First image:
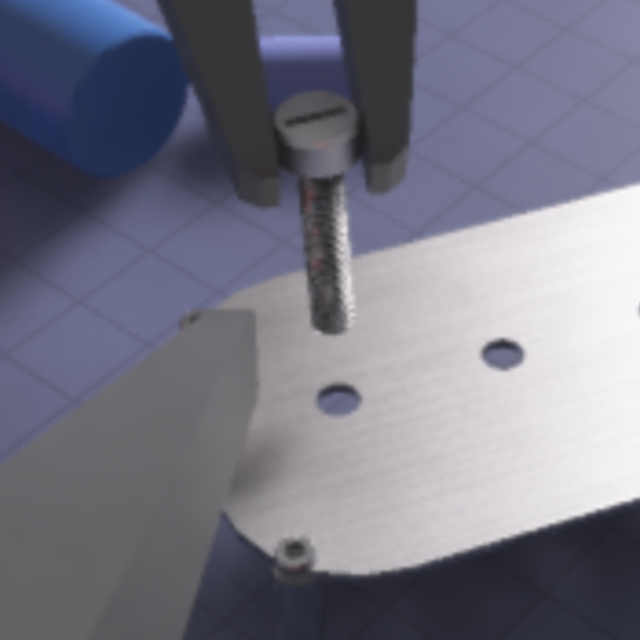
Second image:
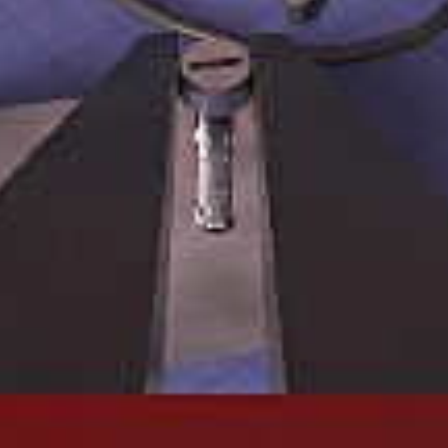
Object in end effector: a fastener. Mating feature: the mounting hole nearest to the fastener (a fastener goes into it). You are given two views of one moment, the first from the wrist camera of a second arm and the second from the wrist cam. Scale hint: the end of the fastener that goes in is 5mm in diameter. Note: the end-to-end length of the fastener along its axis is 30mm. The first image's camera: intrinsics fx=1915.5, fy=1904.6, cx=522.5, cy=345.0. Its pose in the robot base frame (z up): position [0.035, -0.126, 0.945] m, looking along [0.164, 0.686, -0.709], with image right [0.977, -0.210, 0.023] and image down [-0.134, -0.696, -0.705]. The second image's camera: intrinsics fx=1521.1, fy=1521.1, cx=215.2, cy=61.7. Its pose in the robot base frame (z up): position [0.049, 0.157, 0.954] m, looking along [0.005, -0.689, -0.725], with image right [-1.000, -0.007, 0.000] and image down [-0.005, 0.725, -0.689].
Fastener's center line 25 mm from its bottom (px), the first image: [318, 152]
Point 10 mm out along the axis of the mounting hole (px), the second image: [217, 173]
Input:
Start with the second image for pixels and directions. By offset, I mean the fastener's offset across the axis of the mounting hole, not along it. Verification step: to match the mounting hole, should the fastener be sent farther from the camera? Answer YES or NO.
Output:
YES
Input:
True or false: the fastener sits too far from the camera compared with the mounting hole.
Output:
False
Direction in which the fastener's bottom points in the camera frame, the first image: [-0.01, 0.71, 0.71]
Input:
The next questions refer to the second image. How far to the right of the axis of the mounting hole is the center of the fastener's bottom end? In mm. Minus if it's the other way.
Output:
0
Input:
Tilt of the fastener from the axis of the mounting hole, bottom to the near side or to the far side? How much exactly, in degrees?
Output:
0 deg
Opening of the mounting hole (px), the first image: [338, 399]
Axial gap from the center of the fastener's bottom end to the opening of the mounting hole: 7 mm
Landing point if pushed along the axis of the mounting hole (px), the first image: [335, 367]
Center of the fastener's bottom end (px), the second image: [214, 215]
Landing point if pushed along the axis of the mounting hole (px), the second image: [214, 248]
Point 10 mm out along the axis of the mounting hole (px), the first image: [334, 338]
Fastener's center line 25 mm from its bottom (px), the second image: [215, 90]
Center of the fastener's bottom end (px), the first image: [332, 322]
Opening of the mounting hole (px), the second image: [217, 218]
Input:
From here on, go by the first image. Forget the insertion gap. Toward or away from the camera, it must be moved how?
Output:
Toward the camera
